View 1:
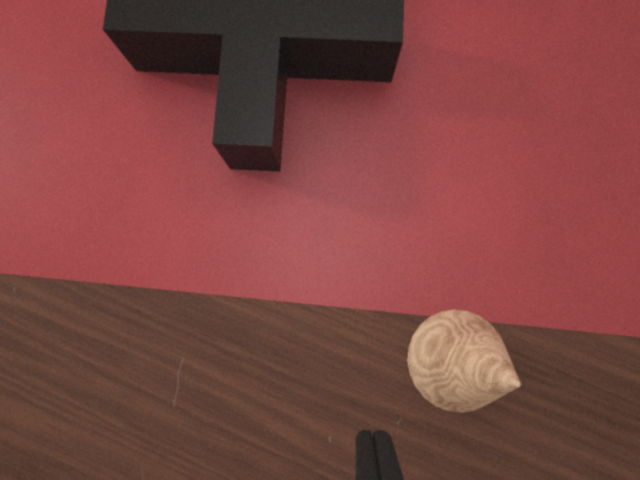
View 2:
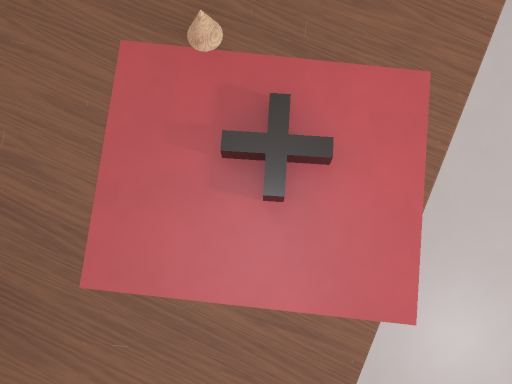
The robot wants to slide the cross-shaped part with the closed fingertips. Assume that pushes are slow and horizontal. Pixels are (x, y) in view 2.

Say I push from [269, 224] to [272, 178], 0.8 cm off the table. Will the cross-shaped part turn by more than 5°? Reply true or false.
false
